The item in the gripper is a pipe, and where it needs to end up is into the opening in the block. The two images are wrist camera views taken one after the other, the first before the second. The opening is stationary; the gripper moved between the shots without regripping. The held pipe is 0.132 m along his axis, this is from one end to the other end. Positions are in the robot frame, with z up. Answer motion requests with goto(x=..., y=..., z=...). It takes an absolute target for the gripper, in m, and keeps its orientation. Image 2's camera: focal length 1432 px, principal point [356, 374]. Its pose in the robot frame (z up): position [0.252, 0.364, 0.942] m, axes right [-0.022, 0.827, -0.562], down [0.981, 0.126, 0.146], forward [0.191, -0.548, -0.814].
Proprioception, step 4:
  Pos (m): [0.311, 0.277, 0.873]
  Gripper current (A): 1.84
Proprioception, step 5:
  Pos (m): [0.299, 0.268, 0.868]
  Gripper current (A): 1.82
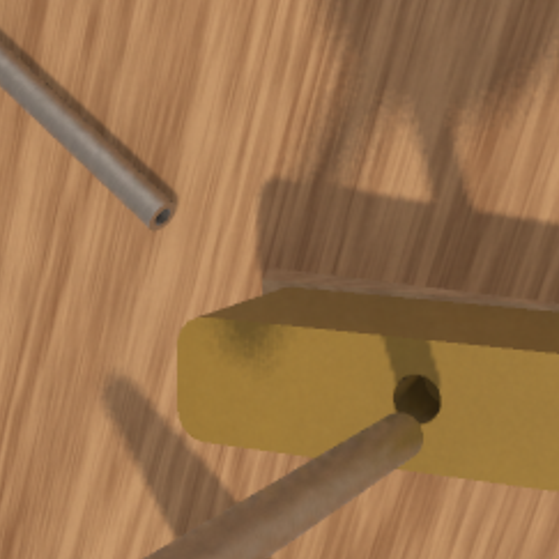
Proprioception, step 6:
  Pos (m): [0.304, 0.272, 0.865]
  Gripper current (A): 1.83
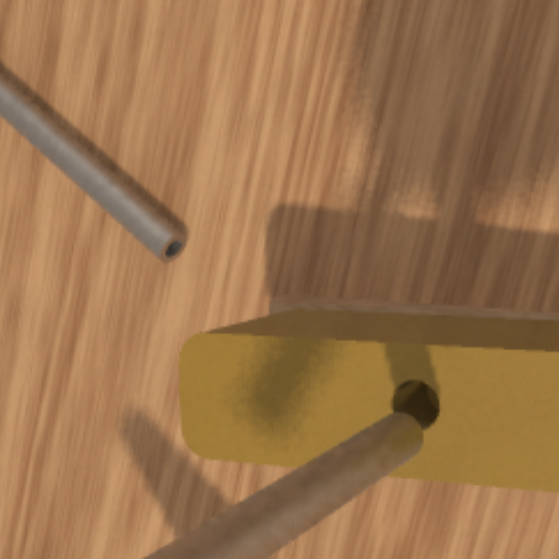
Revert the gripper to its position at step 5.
goto(x=0.299, y=0.268, z=0.868)

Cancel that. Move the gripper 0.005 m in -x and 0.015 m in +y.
goto(x=0.299, y=0.287, z=0.865)
